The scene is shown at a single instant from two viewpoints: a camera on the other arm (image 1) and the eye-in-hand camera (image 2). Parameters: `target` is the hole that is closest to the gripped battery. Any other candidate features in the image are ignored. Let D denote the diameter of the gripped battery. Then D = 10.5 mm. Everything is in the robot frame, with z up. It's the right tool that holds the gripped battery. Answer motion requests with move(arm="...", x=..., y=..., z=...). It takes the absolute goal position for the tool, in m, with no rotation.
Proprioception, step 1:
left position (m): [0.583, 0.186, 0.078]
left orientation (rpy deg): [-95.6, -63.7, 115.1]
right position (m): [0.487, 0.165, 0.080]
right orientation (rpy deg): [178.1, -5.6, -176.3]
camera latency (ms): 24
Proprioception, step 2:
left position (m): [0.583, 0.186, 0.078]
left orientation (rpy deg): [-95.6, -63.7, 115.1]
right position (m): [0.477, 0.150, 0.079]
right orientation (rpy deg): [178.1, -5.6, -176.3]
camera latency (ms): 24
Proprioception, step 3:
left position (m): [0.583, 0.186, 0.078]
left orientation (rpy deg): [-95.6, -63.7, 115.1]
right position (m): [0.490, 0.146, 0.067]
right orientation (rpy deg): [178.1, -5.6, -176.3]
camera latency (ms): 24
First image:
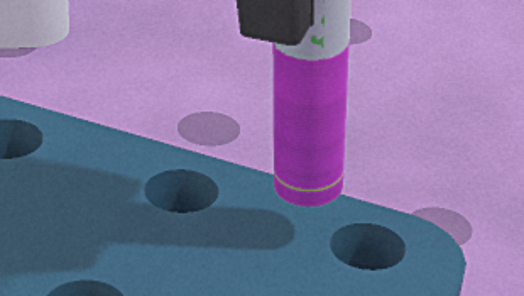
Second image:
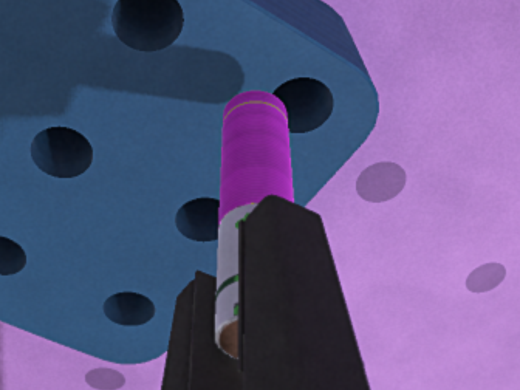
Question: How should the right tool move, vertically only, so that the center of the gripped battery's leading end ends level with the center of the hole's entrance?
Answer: move(arm="right", x=0.490, y=0.146, z=0.058)
